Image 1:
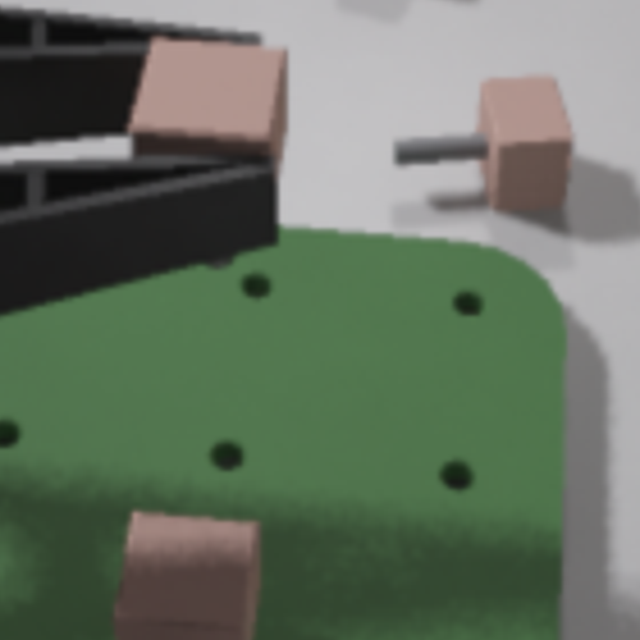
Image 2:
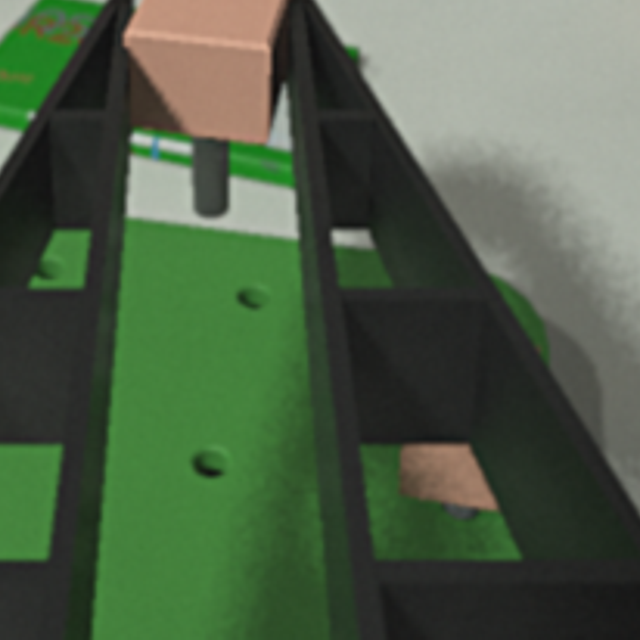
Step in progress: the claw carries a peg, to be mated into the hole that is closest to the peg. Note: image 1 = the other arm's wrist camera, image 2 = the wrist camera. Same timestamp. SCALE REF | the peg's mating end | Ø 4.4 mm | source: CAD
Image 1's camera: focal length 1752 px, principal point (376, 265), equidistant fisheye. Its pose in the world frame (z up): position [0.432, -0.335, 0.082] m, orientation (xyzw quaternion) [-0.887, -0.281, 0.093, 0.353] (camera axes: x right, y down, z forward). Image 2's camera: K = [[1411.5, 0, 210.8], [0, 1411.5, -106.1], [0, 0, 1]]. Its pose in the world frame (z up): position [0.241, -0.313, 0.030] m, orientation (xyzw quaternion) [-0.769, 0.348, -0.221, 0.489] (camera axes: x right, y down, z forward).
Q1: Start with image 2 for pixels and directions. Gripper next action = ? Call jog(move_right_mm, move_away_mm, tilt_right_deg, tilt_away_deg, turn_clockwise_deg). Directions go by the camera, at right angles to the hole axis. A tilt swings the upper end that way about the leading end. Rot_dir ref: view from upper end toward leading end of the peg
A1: jog(0.0, 0.0, 0, 0, 0)
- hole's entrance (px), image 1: (228, 455)
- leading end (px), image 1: (218, 257)
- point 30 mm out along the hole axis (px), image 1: (220, 310)
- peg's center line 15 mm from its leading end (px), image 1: (214, 167)
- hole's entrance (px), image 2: (211, 461)
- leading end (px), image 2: (210, 209)
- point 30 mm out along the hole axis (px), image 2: (211, 275)
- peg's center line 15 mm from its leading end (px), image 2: (211, 100)
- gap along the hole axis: 40 mm
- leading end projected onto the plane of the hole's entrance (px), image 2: (210, 461)
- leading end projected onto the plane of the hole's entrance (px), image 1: (228, 455)
